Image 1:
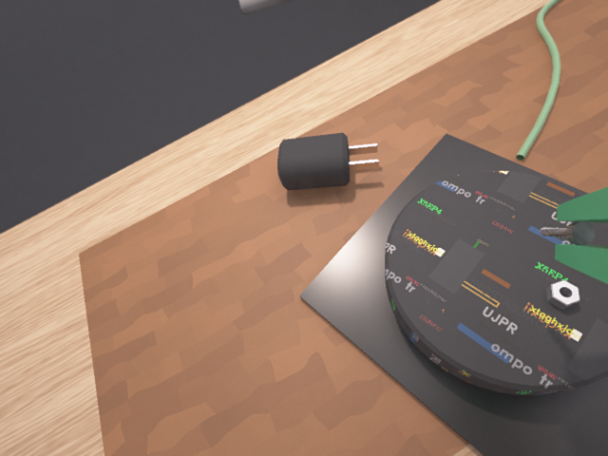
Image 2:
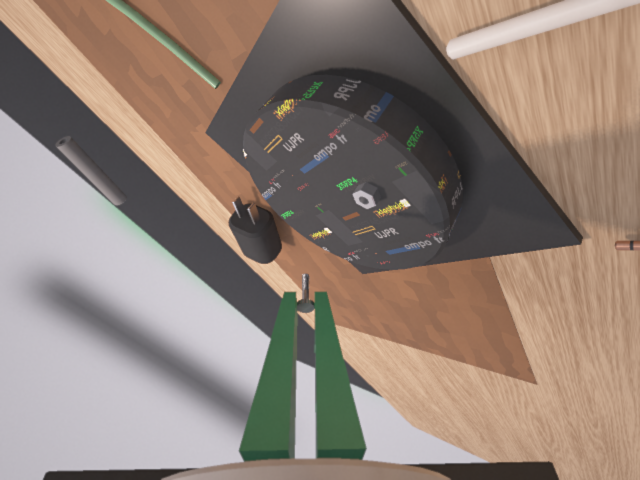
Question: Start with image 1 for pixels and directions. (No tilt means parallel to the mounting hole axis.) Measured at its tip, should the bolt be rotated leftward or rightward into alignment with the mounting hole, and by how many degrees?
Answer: Rightward, 11°
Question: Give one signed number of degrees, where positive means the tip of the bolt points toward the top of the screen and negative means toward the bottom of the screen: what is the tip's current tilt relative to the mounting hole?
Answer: 31
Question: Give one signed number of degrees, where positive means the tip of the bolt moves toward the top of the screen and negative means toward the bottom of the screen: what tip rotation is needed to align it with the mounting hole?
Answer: -31
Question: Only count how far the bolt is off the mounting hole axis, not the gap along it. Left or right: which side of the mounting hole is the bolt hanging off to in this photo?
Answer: left
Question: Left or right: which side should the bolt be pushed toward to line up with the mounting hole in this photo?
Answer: right
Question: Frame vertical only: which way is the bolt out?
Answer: Toward the top
